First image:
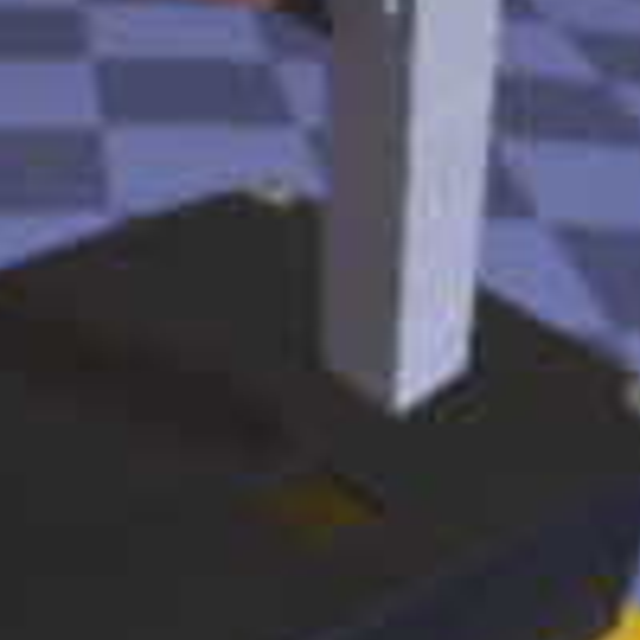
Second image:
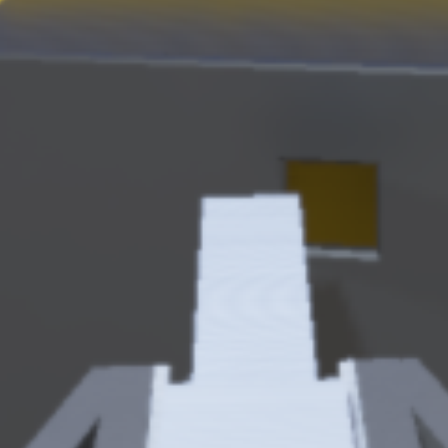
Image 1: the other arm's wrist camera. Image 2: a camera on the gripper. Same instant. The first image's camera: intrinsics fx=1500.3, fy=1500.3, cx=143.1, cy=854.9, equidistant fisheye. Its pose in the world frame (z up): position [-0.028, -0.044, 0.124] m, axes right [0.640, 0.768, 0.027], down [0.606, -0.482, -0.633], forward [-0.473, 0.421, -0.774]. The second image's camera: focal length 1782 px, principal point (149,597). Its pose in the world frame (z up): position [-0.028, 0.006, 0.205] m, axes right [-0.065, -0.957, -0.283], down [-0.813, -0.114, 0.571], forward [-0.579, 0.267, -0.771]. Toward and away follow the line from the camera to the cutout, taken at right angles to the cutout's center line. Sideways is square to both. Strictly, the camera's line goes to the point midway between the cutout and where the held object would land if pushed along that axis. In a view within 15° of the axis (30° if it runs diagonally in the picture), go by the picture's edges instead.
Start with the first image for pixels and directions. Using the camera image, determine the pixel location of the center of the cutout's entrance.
(319,499)
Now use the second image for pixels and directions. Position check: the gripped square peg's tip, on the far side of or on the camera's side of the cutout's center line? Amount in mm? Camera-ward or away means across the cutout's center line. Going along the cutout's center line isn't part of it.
camera's side, 0.4 mm
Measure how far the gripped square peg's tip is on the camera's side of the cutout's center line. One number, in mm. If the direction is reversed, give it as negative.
0.4
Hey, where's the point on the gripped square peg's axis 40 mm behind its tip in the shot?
(255,414)
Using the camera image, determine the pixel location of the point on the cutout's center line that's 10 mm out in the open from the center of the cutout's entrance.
(308,251)
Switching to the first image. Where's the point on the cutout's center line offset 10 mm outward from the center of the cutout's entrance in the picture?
(331,409)
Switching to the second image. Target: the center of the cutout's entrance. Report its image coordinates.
(329,209)
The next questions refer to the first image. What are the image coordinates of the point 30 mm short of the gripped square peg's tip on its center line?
(407,83)
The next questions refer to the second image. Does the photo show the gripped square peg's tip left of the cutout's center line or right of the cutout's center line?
left
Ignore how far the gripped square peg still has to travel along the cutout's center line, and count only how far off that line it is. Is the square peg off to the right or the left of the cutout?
It's off to the left.
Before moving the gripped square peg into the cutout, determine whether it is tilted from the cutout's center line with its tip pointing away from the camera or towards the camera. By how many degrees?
away, 12.4°
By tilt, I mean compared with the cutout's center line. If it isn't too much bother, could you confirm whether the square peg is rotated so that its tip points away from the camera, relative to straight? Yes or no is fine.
Yes
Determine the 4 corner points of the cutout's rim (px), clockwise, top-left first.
(283,162), (376,167), (375,254), (285,249)
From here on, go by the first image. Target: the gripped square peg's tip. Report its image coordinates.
(393,365)
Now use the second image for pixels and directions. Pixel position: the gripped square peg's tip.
(251,241)
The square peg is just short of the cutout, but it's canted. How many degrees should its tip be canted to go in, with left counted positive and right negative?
-9.6°
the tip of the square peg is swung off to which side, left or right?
left
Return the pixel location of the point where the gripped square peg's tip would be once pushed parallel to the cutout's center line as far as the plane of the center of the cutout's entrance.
(286,181)
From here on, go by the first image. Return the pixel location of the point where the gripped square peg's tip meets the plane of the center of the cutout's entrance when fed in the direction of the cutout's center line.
(373,497)
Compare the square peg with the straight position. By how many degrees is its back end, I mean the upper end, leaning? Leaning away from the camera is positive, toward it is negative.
-15.1°
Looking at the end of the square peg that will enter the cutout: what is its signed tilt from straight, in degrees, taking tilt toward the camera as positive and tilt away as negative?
-15.1°
